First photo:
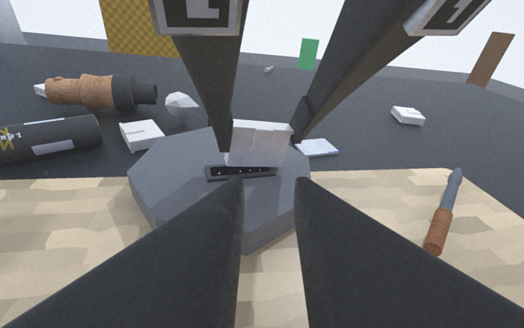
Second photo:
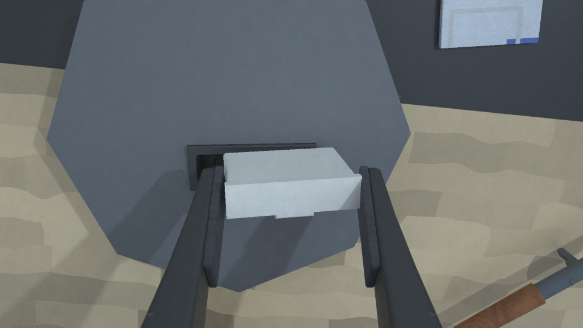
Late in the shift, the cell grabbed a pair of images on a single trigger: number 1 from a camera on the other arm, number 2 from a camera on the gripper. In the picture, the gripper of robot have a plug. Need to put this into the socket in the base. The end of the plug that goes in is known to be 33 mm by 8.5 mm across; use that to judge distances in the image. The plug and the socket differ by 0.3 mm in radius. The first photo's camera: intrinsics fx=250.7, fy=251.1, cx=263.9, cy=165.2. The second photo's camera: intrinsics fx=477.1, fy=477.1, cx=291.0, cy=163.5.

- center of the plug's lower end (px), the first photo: (253, 162)
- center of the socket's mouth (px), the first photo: (240, 169)
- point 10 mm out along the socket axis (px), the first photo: (241, 154)
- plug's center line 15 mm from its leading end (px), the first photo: (258, 140)
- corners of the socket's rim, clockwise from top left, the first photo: (209, 167), (265, 162), (270, 171), (211, 176)
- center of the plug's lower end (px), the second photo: (279, 163)
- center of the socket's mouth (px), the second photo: (252, 168)
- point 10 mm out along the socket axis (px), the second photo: (252, 179)
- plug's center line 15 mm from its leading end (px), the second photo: (288, 182)
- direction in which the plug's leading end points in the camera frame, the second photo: [-0.18, -0.35, 0.92]
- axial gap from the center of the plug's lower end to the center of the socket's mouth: 2.2 mm
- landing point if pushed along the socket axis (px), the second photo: (279, 161)
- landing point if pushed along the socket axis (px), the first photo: (253, 165)
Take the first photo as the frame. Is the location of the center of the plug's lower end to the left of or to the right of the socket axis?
right
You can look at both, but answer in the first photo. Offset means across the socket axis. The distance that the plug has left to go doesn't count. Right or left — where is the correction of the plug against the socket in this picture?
Left
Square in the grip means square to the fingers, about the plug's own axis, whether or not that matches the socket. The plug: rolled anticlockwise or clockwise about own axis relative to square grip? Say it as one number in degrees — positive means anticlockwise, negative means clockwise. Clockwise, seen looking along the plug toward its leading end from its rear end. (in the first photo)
0
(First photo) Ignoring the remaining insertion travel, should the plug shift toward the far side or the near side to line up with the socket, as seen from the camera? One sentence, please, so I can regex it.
It should shift toward the near side.
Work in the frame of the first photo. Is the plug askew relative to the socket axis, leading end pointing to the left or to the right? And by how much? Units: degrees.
7° left
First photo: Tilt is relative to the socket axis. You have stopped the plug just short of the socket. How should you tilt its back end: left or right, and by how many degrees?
Left, 7°
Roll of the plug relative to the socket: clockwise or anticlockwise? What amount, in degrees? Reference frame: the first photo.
0°
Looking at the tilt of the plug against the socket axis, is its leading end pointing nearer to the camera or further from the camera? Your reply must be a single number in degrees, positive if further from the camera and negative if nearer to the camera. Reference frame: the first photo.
0
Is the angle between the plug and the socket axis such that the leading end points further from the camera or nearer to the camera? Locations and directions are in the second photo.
nearer
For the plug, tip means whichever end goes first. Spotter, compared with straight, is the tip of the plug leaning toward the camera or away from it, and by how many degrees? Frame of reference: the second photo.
Toward the camera, 2°
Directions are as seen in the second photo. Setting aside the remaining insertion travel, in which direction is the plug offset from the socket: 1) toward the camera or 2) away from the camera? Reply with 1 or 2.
1
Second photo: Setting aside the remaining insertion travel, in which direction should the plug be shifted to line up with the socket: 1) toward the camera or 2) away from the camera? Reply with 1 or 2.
2
